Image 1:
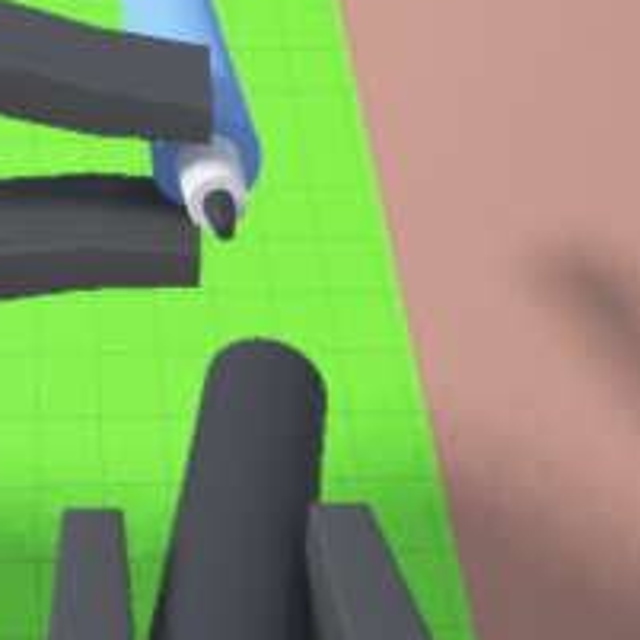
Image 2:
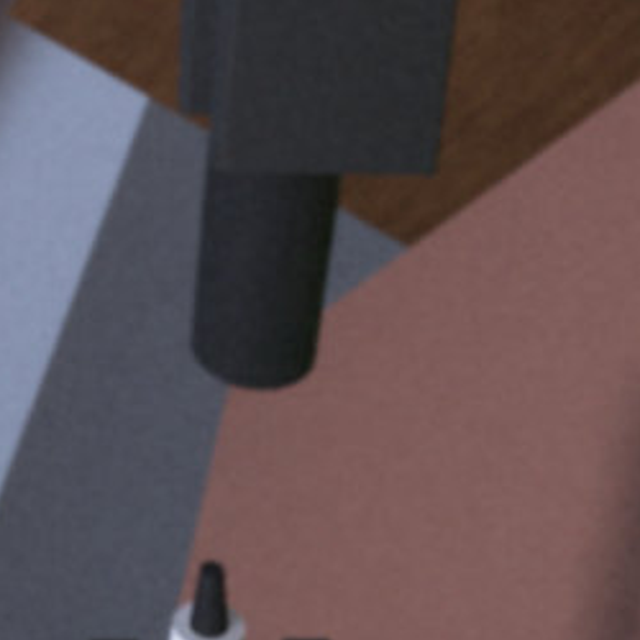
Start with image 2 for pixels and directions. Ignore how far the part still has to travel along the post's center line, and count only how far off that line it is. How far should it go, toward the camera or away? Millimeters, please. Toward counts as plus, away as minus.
+1.5 mm
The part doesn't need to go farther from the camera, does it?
No, it doesn't.
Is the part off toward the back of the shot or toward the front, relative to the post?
Toward the back
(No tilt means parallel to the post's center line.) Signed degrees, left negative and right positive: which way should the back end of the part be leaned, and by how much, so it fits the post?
-2°
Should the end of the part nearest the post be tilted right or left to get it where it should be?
right
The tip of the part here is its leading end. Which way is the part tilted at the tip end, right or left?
Left
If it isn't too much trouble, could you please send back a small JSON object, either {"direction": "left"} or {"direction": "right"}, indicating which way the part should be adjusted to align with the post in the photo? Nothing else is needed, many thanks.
{"direction": "left"}
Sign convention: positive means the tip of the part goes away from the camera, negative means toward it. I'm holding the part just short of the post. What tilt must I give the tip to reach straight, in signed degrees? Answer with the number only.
-16
